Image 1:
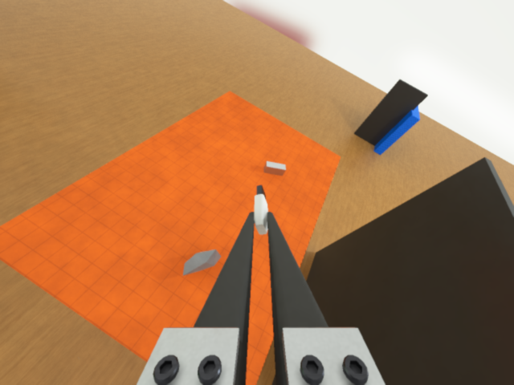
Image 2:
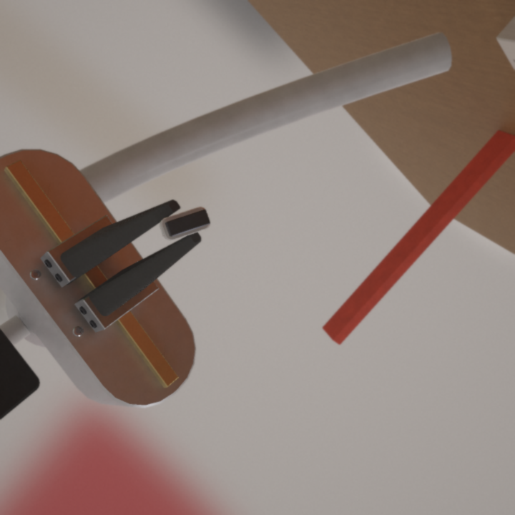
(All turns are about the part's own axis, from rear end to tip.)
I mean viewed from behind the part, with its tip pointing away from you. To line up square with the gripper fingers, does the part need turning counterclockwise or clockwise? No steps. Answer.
Clockwise
